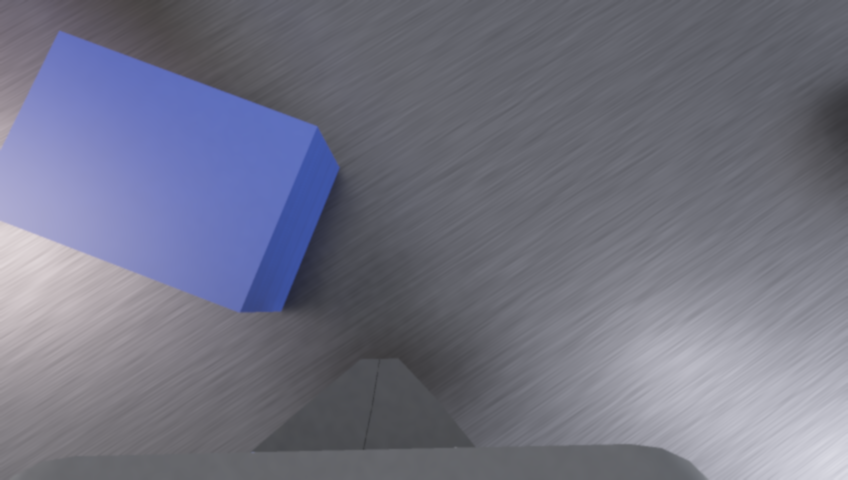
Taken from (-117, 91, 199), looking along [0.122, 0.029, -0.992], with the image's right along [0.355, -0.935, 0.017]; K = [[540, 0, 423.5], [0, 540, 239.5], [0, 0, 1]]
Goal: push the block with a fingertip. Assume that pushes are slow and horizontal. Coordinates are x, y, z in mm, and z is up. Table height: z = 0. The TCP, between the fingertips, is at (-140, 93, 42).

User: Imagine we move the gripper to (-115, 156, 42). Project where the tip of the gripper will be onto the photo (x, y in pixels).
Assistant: (210, 222)

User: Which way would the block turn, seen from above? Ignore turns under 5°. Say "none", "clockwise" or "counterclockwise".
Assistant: none
